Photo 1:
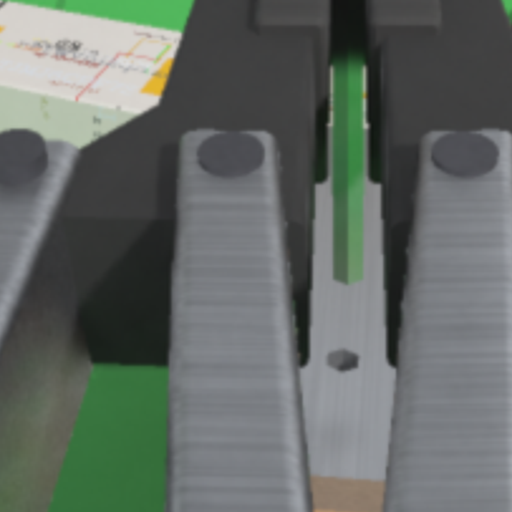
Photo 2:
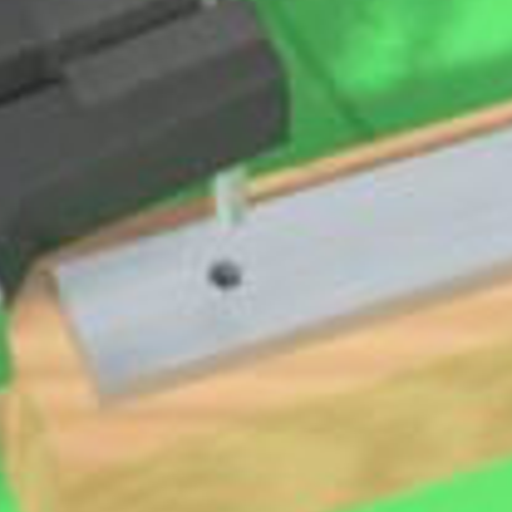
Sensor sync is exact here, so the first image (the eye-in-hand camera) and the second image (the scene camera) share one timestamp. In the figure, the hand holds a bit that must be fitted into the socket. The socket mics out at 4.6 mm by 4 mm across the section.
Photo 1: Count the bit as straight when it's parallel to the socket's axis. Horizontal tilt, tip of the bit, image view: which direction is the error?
Right

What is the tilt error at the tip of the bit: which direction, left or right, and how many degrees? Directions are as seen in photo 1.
Right, 3°

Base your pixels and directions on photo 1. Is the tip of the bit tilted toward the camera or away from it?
away

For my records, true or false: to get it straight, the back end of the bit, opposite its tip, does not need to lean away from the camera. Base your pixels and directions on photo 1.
False
